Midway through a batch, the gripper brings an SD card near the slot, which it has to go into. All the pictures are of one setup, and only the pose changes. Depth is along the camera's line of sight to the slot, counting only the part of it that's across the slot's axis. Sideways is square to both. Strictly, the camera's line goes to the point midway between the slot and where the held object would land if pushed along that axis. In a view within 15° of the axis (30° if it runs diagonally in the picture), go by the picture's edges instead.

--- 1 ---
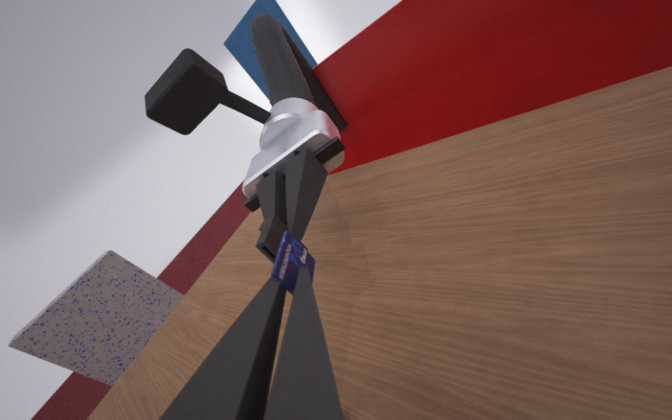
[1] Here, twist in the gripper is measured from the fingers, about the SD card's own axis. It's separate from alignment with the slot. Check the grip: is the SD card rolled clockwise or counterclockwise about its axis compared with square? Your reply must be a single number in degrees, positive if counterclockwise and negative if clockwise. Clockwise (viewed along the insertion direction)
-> 31
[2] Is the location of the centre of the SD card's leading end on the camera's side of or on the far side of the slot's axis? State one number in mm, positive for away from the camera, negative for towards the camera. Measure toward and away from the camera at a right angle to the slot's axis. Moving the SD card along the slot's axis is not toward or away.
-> -14.3
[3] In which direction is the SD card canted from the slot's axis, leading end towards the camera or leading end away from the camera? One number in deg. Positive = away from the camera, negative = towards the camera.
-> 0
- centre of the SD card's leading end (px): [300, 246]
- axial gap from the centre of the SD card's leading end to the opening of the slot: 0.8 mm

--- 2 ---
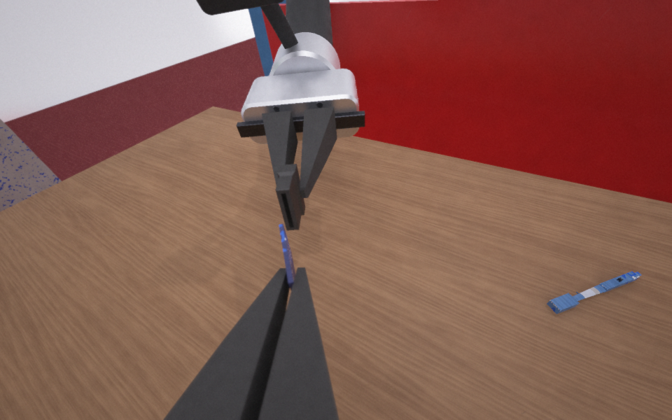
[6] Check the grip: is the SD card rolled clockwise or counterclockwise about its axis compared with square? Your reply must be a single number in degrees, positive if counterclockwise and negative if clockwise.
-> -1
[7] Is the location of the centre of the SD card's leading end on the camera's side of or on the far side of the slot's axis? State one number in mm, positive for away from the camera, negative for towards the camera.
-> 3.8
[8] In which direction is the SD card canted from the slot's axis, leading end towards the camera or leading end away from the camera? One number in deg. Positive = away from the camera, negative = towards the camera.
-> -5
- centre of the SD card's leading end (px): [285, 238]
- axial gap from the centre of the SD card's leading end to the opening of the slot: 17.1 mm

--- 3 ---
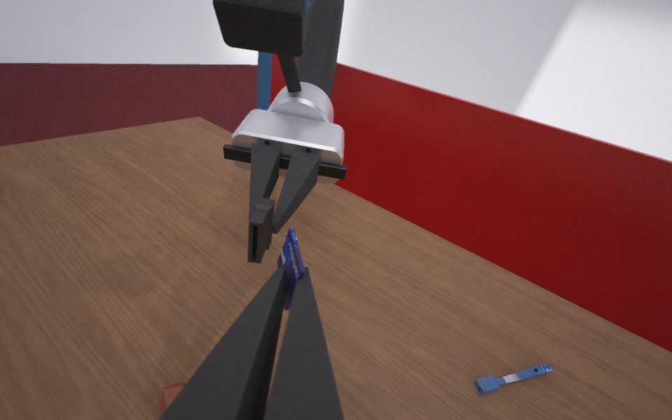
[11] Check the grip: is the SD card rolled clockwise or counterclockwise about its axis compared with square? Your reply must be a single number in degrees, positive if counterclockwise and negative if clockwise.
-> -26
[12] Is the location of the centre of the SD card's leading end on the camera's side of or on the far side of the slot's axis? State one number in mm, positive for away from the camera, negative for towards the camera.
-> -10.9
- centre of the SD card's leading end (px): [285, 245]
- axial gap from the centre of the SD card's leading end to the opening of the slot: 6.6 mm

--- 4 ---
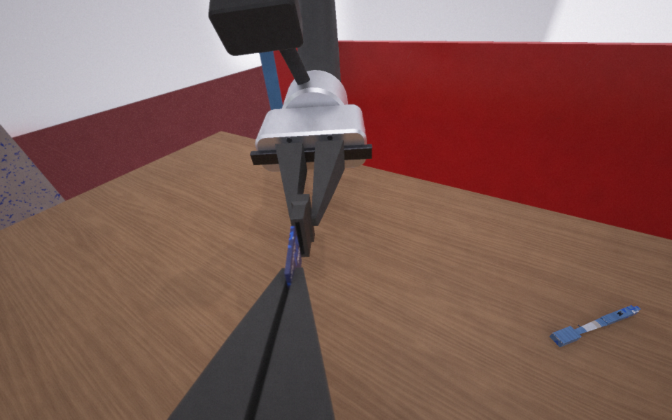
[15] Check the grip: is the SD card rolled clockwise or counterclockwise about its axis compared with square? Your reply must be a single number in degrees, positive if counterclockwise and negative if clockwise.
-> 1
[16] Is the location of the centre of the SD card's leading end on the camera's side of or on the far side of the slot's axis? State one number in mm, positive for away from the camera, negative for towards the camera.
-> -6.4
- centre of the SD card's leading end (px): [296, 243]
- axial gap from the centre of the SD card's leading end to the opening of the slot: 11.9 mm

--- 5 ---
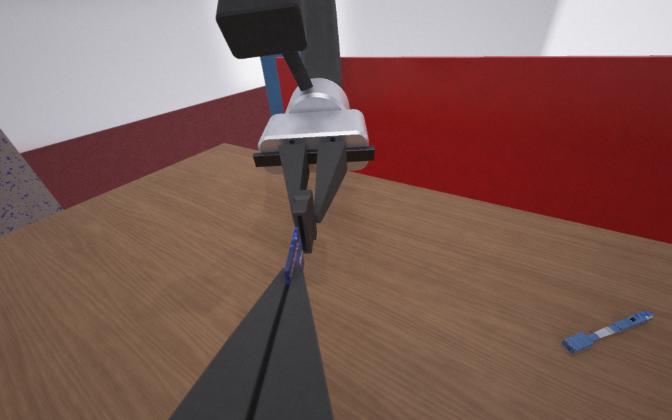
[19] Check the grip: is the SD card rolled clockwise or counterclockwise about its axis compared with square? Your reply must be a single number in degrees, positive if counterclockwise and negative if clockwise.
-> 0
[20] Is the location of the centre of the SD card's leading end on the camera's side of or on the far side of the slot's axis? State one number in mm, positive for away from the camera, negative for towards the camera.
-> 0.0
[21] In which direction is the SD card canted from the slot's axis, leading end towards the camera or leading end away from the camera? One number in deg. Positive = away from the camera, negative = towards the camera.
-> 0
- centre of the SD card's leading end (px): [299, 245]
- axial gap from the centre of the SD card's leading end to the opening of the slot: 11.1 mm
